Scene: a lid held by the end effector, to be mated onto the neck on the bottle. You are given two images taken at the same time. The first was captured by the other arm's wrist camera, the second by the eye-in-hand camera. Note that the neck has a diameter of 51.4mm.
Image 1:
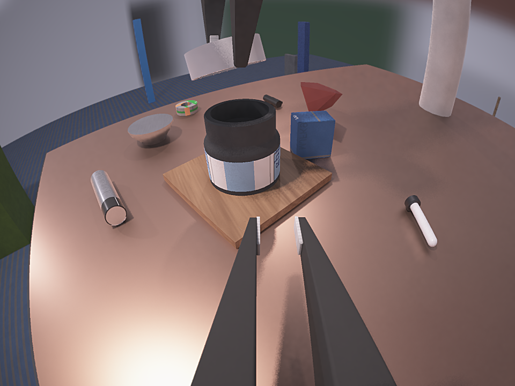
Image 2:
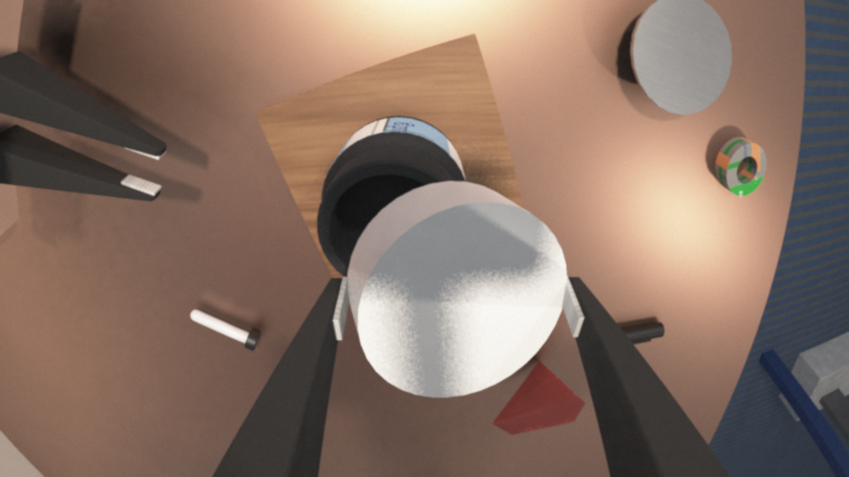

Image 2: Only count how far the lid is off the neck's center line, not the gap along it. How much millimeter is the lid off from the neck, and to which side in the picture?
17 mm to the right
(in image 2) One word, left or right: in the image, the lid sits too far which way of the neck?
right
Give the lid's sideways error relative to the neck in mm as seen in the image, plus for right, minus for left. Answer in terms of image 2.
+17 mm
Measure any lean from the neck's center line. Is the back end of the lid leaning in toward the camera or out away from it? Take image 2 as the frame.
toward
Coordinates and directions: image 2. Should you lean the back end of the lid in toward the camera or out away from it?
away
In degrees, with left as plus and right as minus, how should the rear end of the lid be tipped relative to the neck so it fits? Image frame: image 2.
+16°
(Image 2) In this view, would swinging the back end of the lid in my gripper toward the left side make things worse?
No
